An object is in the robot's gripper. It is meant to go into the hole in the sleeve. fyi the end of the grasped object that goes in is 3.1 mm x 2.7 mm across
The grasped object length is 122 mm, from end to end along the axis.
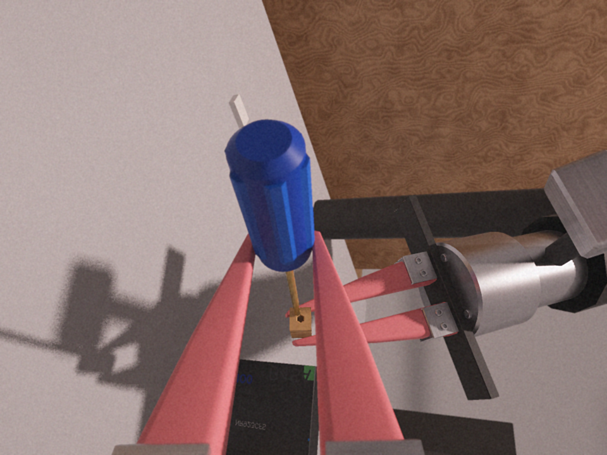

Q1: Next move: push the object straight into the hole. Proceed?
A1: No. Tilt the object's tail end 6° toward the bottom of the picture, pivoting on its tip. Twist it 6° clockwise, as seen from its tail end. Shift the object 1 mm right and 3 mm toward the bottom of the picture. Then push it straight in.

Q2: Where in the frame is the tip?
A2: (297, 313)

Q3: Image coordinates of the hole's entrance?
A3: (300, 318)

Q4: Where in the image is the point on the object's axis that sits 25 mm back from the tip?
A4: (293, 294)

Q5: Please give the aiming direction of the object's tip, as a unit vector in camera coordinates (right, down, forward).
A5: [0.05, 0.50, 0.86]

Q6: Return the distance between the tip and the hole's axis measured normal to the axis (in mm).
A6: 3
